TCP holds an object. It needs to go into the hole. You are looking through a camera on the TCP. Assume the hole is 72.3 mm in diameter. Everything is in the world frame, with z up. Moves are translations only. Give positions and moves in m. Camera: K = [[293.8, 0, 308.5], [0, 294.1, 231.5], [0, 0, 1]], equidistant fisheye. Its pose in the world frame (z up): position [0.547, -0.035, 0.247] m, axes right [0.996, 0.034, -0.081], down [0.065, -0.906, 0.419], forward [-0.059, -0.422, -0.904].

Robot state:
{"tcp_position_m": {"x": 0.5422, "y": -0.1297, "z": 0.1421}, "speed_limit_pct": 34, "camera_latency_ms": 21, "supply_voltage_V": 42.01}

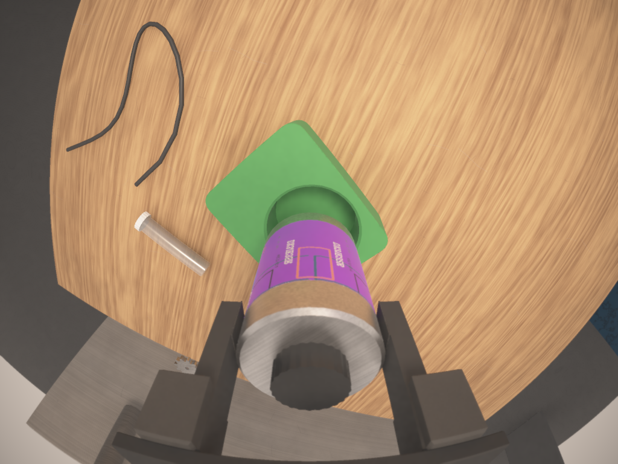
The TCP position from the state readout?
{"x": 0.5422, "y": -0.1297, "z": 0.1421}
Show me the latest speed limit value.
34%
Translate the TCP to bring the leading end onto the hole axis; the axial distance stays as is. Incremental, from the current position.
{"x": -0.0006, "y": 0.0031, "z": 0.0000}
